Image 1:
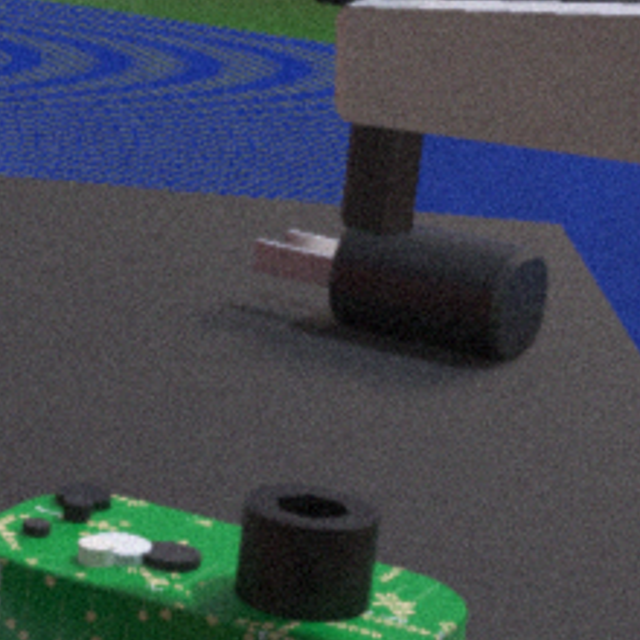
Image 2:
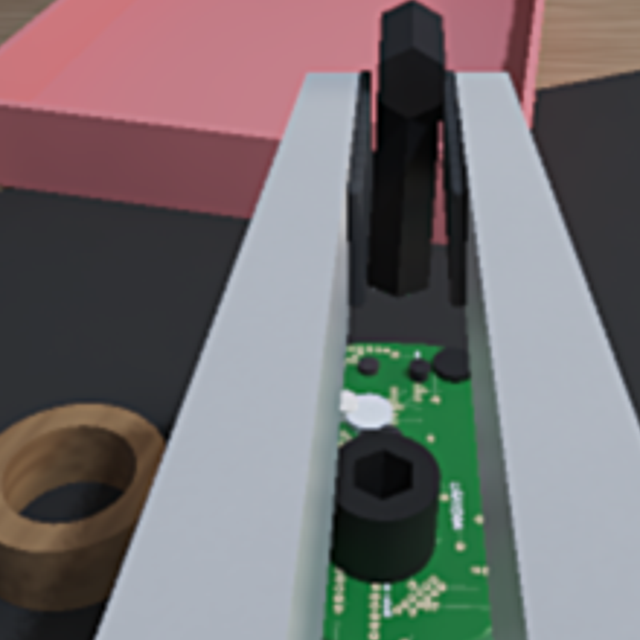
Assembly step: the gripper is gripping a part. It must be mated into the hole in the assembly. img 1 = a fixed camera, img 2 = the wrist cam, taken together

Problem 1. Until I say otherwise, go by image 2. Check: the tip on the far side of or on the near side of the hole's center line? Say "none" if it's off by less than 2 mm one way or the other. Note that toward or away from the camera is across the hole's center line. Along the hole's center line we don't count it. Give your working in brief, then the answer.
Image 2: tip at [397, 279], hole at [383, 474]
Image 1: tip at [375, 228], hole at [312, 506]
Let g be the gap along the axis, d the offset away from image 2's camera, and s the offset to the right in image 2
s ≈ 0.3 mm
In image 2 it looks 23.5 mm out along the axis: 0.71 g + 0.7 d = 23.5
In image 1 it looks 3.6 mm across the axis (right is positive): -0.92 d + 0.4 s = 3.6
Solving: g = 36.8 mm, d = -3.8 mm
Answer: near side
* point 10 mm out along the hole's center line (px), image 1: [321, 430]
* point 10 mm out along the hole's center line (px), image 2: [386, 419]
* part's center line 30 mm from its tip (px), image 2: [410, 71]
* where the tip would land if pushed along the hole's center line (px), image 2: [384, 494]
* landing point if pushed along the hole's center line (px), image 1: [340, 513]
